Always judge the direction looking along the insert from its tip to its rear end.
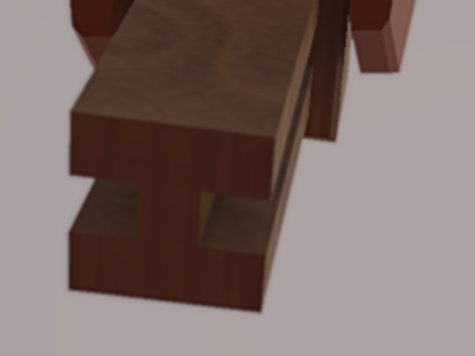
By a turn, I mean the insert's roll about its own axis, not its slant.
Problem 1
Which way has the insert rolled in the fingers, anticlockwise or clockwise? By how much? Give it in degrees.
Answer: clockwise, 10 deg
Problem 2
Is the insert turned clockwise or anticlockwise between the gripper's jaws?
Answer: clockwise
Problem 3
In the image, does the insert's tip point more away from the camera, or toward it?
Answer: toward
